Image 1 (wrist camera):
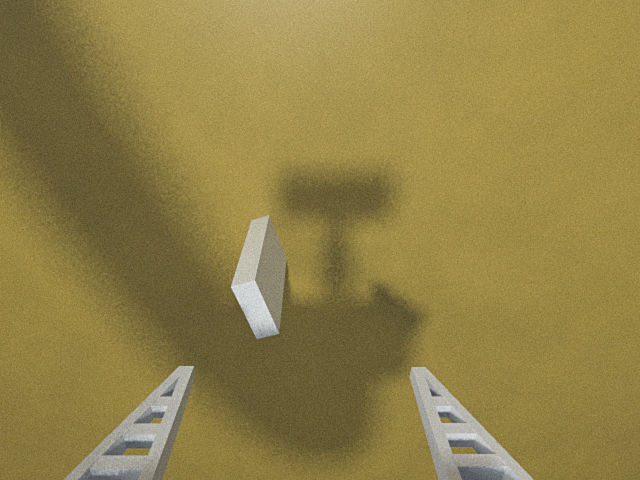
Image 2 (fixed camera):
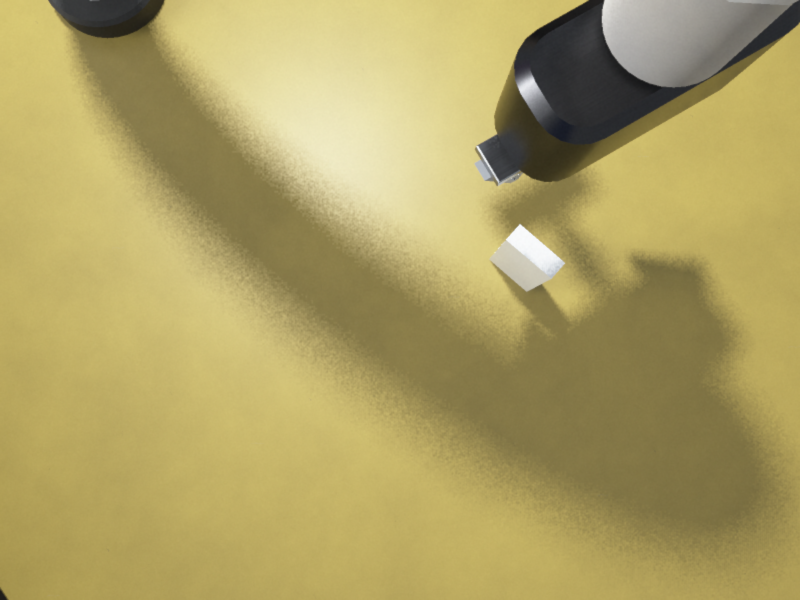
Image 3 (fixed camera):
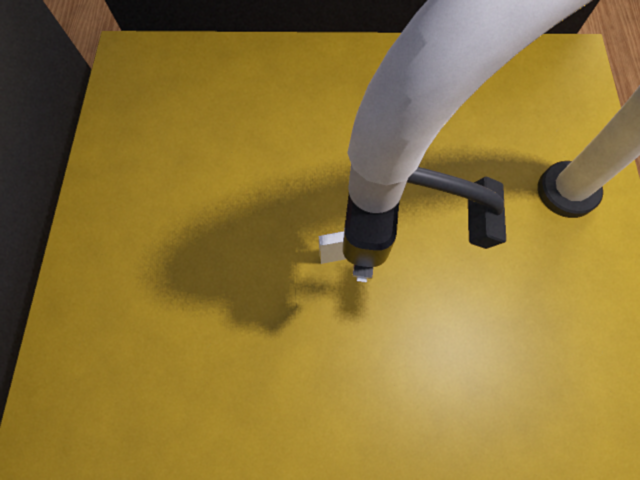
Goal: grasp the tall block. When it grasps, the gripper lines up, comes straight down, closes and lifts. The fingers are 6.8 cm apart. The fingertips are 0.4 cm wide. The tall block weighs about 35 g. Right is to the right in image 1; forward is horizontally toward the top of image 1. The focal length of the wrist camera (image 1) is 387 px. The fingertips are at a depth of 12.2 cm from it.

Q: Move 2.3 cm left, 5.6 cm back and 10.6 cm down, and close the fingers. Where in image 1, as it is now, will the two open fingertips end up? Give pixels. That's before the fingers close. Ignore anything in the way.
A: (216, 307) and (325, 308)

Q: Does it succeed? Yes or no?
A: No
